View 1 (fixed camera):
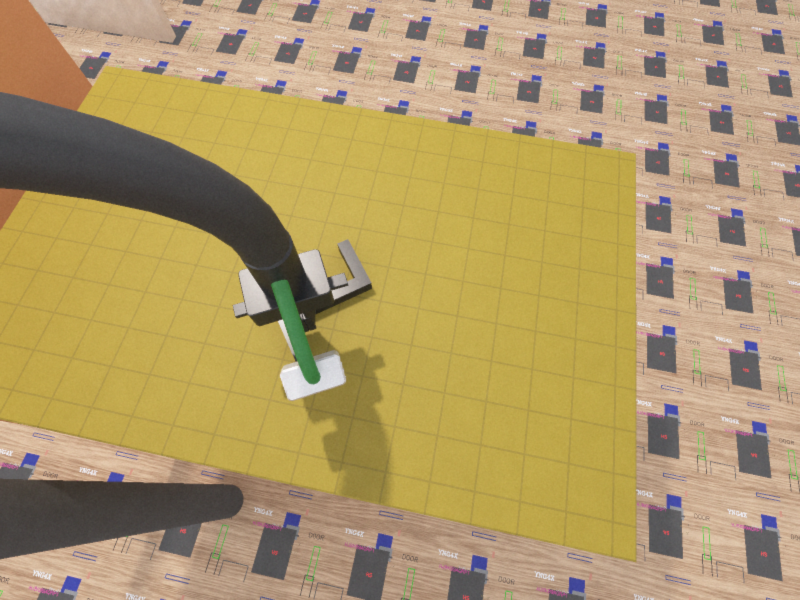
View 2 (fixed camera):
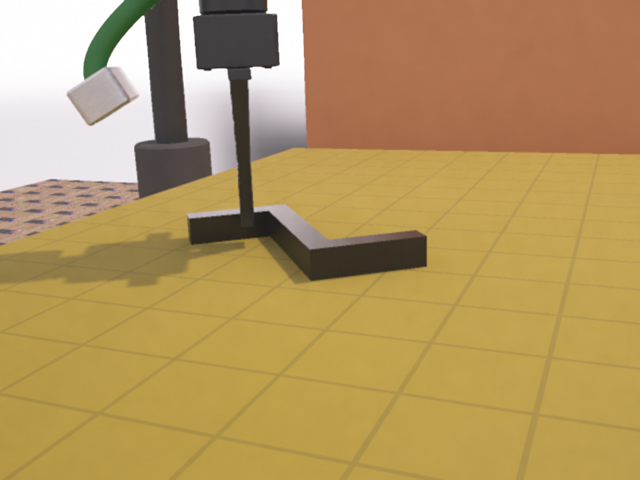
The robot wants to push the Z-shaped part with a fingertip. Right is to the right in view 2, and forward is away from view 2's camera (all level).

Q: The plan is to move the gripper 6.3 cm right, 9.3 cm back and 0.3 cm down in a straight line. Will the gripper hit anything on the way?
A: Yes
